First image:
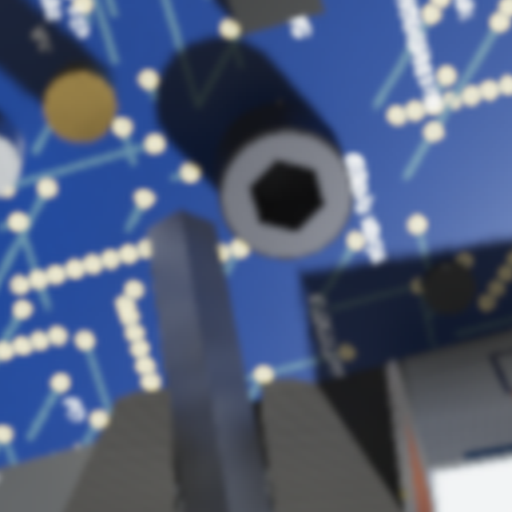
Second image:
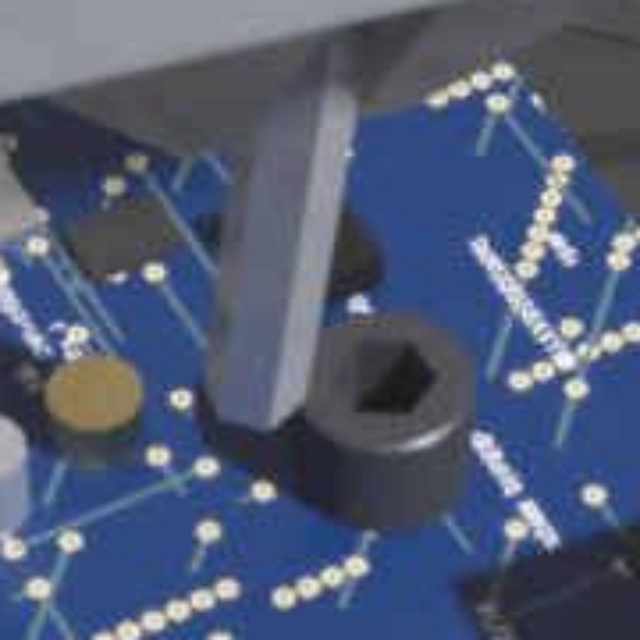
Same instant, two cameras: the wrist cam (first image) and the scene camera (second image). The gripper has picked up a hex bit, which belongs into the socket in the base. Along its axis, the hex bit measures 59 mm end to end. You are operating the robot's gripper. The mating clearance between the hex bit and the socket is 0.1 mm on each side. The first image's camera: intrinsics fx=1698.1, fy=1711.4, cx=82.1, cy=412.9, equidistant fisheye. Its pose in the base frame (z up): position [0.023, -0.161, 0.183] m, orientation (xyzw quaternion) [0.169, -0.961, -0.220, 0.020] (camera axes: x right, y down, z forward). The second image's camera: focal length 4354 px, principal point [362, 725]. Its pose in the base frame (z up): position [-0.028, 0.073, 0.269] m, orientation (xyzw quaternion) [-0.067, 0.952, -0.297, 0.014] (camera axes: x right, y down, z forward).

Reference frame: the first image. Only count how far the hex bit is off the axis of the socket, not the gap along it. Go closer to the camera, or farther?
Closer.
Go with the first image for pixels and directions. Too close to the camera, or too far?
Too far.
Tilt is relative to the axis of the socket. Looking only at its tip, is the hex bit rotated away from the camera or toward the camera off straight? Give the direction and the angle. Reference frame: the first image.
Toward the camera, 9°
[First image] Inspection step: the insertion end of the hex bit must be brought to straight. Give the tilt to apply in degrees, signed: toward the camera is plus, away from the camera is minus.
-9°
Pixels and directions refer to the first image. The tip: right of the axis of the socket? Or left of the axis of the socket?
left
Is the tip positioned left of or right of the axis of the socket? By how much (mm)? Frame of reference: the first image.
10.3 mm left
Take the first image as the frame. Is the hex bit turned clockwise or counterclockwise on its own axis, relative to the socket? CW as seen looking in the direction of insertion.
clockwise
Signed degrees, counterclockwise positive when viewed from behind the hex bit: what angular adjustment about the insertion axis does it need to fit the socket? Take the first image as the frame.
+11
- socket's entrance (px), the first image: [287, 196]
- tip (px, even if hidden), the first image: [182, 241]
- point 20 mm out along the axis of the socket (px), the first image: [305, 271]
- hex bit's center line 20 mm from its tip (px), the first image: [201, 358]
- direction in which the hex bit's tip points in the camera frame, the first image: [-0.03, -0.56, 0.83]
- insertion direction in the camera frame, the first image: [0.03, -0.43, 0.90]
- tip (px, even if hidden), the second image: [253, 389]
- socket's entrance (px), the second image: [384, 376]
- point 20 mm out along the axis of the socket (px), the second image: [389, 186]
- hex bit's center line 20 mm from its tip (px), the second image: [278, 229]
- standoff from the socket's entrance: 4.6 mm
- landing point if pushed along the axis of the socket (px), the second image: [253, 431]
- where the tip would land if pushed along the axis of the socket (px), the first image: [181, 225]
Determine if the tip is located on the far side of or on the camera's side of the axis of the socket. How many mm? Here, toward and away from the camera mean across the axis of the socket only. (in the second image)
5.0 mm to the camera's side
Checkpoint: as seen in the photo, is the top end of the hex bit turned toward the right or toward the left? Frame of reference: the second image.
right
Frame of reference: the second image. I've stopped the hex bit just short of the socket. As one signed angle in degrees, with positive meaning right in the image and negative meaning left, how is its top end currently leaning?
5°
